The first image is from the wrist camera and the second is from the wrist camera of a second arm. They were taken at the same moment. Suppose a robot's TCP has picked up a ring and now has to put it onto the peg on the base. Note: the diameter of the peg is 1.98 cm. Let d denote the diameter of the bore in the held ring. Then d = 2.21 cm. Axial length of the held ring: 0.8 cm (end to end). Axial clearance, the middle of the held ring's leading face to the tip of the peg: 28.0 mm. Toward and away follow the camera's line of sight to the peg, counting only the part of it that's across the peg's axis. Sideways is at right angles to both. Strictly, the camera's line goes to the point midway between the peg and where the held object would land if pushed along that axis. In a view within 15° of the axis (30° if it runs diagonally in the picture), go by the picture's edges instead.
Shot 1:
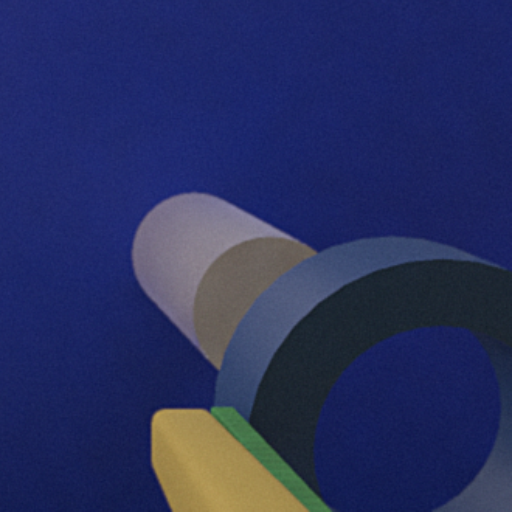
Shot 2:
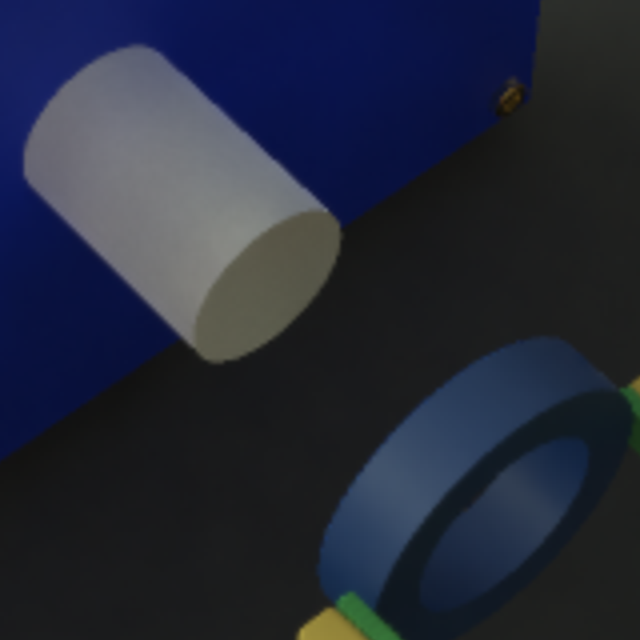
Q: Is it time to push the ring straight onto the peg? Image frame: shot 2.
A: Yes. It's lined up and straight, so slide it straight on.
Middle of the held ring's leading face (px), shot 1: [387, 409]
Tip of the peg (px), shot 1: [269, 312]
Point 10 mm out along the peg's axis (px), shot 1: [305, 340]
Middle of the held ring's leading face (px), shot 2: [448, 470]
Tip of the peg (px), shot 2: [267, 286]
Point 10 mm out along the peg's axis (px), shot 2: [332, 348]
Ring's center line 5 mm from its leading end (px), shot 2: [483, 504]
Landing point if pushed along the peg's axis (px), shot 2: [263, 290]
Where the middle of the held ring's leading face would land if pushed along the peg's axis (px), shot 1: [264, 312]
